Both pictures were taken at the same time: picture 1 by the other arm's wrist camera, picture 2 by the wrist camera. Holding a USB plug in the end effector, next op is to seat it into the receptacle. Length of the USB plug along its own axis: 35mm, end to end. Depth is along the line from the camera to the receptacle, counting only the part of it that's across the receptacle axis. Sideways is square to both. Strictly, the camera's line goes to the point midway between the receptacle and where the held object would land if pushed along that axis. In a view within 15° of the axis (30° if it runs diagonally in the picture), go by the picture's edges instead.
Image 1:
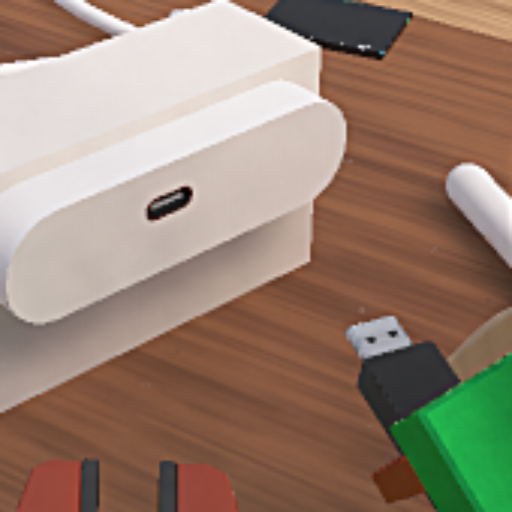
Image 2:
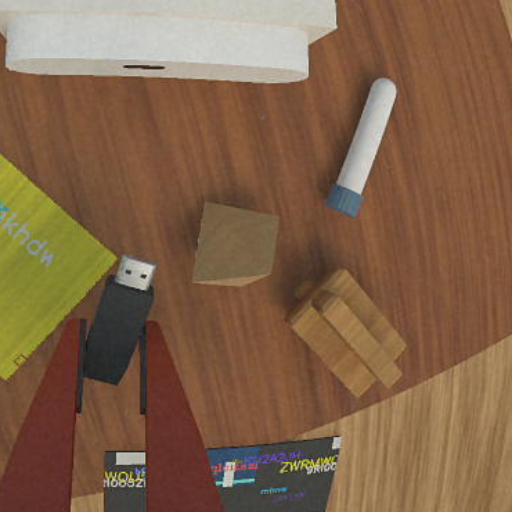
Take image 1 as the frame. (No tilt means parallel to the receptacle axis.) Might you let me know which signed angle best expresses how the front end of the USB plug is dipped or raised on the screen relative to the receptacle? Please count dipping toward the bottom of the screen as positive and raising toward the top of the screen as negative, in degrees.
-21°

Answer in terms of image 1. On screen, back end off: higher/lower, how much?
Lower, 21°
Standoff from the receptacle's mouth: 45 mm
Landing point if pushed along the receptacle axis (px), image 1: [169, 199]
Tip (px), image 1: [369, 325]
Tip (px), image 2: [140, 259]
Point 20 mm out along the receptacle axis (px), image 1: [253, 256]
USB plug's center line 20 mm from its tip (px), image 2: [115, 329]
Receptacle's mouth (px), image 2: [143, 67]
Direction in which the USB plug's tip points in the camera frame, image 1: [-0.39, -0.60, 0.70]
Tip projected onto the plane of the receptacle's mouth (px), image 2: [144, 66]

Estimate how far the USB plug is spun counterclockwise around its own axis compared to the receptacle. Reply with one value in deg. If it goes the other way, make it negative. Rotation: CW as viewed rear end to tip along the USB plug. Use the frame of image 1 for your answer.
2

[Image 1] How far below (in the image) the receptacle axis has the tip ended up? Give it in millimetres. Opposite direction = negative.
-1
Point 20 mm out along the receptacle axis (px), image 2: [142, 152]
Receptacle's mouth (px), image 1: [169, 203]
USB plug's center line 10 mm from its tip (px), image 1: [404, 377]
